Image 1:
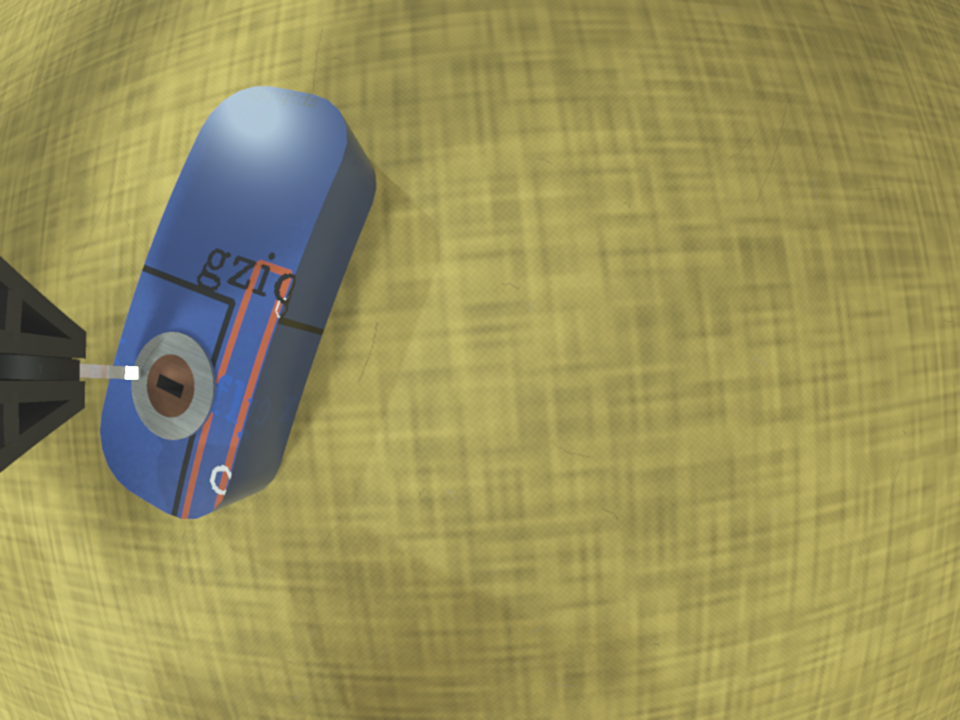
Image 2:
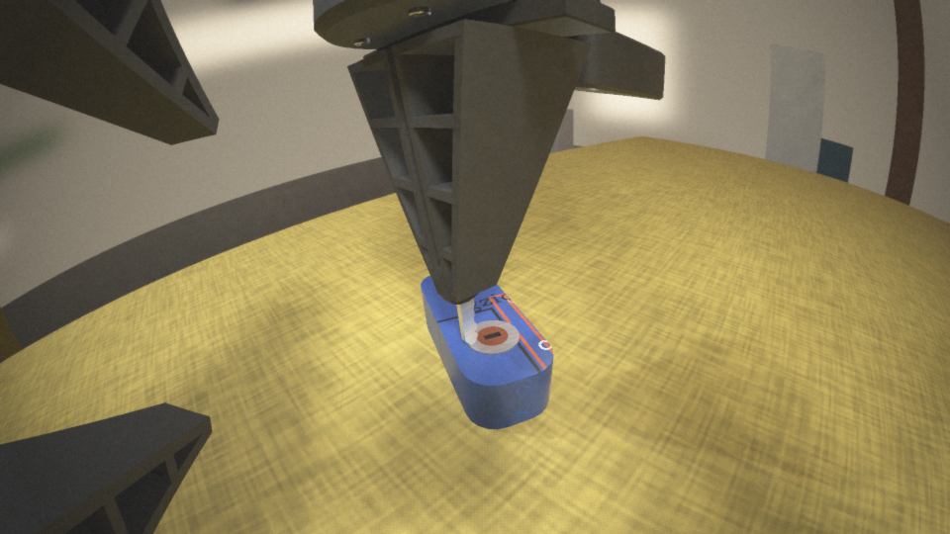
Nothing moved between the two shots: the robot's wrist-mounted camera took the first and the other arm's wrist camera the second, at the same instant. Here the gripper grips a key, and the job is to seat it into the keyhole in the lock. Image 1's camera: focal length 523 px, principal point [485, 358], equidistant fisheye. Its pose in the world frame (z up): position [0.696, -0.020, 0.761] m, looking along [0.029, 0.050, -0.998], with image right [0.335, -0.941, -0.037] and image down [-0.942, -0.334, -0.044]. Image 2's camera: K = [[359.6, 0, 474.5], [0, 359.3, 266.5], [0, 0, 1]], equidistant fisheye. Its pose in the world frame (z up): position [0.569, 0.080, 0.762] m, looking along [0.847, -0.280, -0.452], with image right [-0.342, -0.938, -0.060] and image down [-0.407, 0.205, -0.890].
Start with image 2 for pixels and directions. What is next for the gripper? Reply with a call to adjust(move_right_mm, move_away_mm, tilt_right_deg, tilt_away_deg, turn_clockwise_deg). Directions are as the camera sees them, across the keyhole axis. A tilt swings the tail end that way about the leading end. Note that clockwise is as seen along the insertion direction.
adjust(8.3, 3.6, 2, 1, 19)
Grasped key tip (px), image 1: [137, 373]
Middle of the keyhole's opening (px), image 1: [170, 385]
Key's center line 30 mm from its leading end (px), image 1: [22, 367]
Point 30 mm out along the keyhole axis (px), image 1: [60, 385]
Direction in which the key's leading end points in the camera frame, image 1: [0.08, 0.05, 1.00]
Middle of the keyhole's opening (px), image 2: [492, 335]
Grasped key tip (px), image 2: [471, 342]
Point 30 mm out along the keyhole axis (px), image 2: [489, 267]
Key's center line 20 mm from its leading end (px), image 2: [465, 299]
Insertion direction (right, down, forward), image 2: [0.06, 0.89, 0.45]
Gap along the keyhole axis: 0.2 mm
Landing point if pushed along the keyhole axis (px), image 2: [471, 342]
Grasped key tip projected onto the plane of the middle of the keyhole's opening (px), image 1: [137, 373]
